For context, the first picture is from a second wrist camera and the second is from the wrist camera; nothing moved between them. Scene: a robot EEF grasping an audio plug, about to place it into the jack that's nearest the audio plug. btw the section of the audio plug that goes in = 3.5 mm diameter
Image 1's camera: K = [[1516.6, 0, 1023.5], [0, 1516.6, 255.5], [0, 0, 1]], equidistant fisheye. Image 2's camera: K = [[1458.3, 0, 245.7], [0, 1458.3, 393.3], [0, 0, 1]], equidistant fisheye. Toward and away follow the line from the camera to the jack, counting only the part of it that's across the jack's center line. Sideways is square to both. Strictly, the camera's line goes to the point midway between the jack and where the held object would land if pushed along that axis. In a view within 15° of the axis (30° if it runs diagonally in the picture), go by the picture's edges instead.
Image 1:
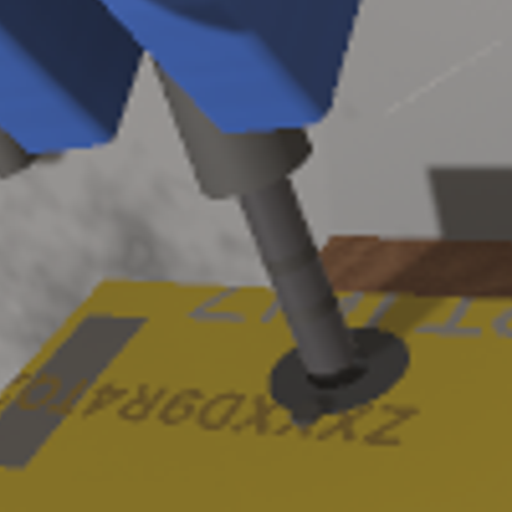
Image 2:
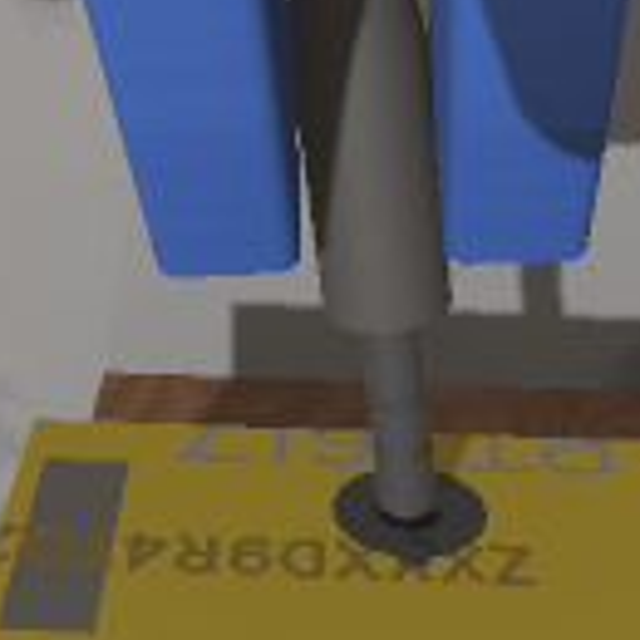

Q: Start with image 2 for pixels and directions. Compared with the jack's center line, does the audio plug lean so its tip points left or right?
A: right
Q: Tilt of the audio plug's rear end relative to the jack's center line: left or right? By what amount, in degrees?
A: 9° left
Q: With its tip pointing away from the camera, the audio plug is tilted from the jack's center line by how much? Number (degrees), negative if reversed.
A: -1
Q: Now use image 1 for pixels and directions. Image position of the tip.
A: (334, 366)
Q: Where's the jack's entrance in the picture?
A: (338, 369)
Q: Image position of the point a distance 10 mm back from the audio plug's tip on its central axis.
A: (279, 228)
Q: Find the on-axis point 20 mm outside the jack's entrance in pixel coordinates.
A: (265, 82)
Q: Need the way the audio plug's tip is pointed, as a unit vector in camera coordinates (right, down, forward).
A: [0.14, 0.86, 0.49]
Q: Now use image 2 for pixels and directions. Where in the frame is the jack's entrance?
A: (410, 511)
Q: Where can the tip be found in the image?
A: (408, 507)
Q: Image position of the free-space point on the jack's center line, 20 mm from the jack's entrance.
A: (434, 212)
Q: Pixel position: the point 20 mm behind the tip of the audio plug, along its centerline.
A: (376, 205)
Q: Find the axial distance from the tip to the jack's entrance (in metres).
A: 0.0003
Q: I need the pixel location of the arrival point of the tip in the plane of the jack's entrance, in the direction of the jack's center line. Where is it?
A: (408, 511)
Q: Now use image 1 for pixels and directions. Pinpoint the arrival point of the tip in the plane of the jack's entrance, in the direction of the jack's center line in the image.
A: (336, 370)
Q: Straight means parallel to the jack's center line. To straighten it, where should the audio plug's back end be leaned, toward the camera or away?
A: It should be leaned toward the camera.
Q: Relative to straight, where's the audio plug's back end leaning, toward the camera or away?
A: It's leaning away from the camera.
